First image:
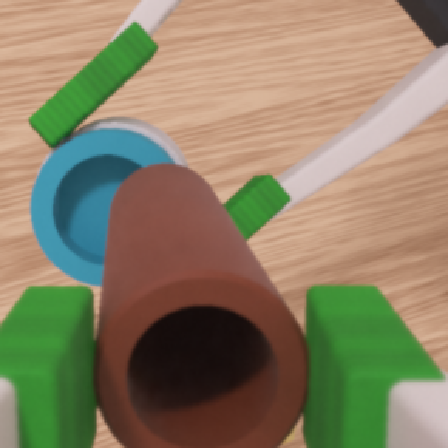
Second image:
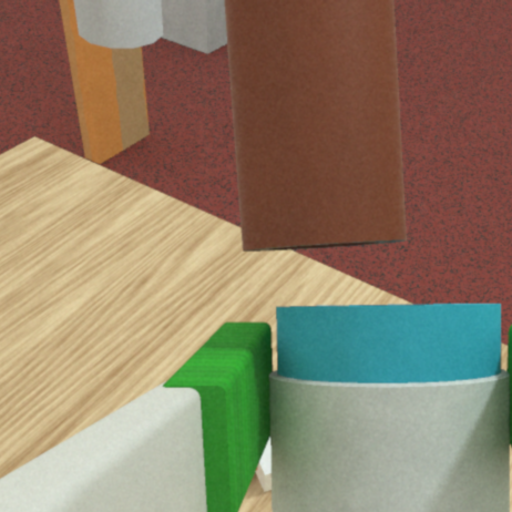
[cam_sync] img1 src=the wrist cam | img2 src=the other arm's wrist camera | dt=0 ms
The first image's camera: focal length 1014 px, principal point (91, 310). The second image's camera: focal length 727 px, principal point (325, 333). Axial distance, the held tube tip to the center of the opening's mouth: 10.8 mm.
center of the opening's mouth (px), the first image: (107, 210)
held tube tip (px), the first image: (164, 219)
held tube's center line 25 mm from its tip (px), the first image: (168, 235)
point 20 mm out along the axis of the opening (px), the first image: (101, 222)
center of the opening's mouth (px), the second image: (387, 305)
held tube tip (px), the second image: (324, 246)
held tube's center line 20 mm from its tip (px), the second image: (317, 132)
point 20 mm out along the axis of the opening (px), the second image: (385, 201)
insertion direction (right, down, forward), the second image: [0.01, 1.00, 0.04]
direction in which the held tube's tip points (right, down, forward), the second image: [0.06, 0.99, 0.09]
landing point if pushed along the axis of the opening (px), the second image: (325, 306)
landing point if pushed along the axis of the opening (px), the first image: (166, 212)

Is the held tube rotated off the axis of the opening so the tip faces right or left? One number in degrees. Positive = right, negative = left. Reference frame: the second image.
3

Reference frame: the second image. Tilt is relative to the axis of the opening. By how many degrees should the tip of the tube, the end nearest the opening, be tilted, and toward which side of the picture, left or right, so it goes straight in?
3° to the left

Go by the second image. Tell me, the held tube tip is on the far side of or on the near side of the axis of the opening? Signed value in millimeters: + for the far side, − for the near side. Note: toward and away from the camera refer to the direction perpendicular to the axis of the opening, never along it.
-11.0

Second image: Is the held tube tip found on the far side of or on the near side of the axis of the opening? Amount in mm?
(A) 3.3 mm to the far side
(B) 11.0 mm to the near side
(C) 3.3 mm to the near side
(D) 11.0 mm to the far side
B

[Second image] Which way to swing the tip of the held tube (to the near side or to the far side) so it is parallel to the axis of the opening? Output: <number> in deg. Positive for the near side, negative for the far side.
3

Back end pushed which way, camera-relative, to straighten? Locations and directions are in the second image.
Away from the camera.

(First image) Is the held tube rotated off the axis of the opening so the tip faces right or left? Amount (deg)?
left, 4 degrees
